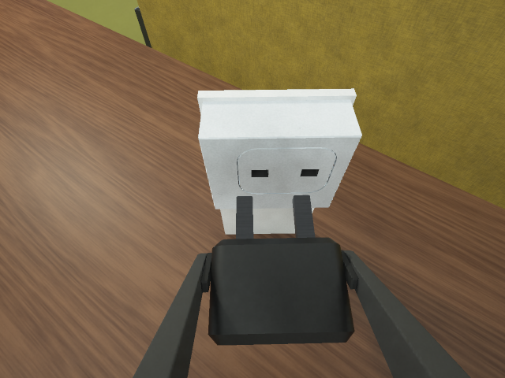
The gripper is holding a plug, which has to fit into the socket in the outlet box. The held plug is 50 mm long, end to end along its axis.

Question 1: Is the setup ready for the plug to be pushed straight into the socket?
No. Tilt the plug's tail end 6.7° toward the camera, pivoting on its leading end. Move the plug 5.8 mm right and 7.1 mm away from the camera. Then guide it straight in.
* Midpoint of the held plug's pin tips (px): (272, 197)
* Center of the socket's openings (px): (284, 173)
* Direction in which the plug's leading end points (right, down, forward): [-0.02, -0.89, 0.45]
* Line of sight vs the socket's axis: 53.6°
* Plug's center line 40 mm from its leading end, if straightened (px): (280, 306)
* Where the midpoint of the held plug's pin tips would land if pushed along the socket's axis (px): (270, 164)
